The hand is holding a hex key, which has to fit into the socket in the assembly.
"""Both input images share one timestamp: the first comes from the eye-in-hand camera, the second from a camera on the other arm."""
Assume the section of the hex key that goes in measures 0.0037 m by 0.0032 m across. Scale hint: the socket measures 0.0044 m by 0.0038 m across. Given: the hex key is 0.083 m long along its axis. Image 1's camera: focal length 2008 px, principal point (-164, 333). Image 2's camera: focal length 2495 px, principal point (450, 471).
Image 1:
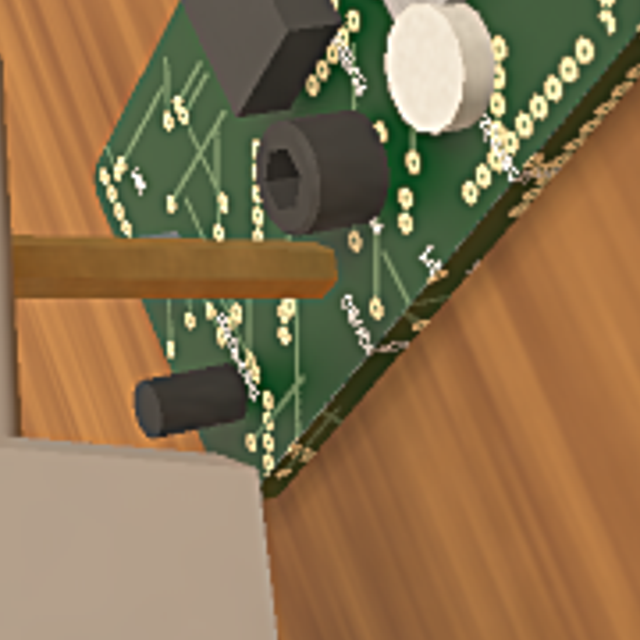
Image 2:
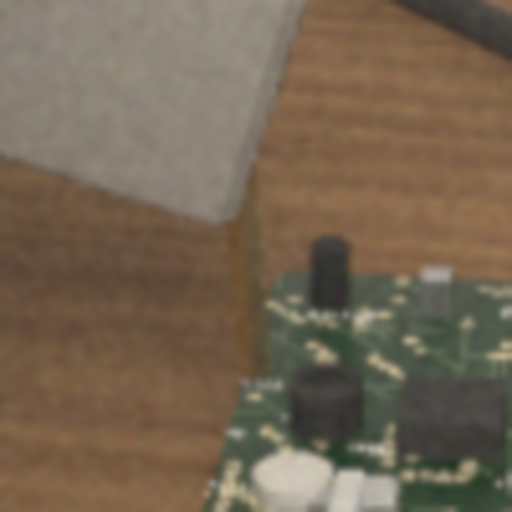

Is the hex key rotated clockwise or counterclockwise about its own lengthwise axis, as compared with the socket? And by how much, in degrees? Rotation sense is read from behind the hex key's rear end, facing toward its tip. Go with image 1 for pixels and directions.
Can't tell exactly from this view: somewhere between 39 degrees clockwise and 10 degrees clockwise. I'd look again from closer, or from another side.
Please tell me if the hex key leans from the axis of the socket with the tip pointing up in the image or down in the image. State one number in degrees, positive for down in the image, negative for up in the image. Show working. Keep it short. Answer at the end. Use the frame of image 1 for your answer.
Tip at (320, 270)
20 mm back along its center line: (67, 267)
If it were straight, that would be at (28, 325)
The difference has a component of 50.7 px up in the image
At about 17.15 px/mm, that's 50.7 / 17.15 = 3.0 mm
Its rear end leans asin(3.0 / 20) = 9° that way, so its tip points down in the image
Answer: +9
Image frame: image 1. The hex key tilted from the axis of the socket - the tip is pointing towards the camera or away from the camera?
Away
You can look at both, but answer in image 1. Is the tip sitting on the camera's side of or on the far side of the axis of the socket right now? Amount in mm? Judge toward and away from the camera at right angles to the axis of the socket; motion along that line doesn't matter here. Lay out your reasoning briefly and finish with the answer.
Image 1: tip at (320, 270), socket at (282, 179)
Image 2: tip at (255, 370), socket at (326, 377)
Let g be the gap along the axis, d the offset away from image 1's camera, and s the offset downward in image 1
s ≈ 6.1 mm
In image 1 it looks -1.4 mm out along the axis: 0.86 g + 0.51 d - 0.01 s = -1.4
In image 2 it looks -7.0 mm across the axis (right is positive): 0.58 d - 0.82 s = -7.0
Solving: g = 0.5 mm, d = -3.4 mm
Answer: Camera's side, 3.4 mm
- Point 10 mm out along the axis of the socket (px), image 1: (143, 203)
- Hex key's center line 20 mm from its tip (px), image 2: (243, 222)
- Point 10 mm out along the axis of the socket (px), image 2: (324, 288)
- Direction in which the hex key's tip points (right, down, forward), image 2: [0.00, 0.66, 0.75]
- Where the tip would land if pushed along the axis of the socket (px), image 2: (255, 375)
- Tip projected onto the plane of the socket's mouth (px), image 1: (328, 268)
